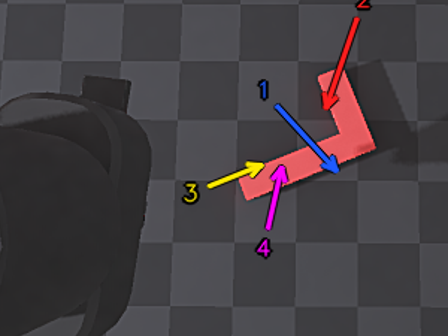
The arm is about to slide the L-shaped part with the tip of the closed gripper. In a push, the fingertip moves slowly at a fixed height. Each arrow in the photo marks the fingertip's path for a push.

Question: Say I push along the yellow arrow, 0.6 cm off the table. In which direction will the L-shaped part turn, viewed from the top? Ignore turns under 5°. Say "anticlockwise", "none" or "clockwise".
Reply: none
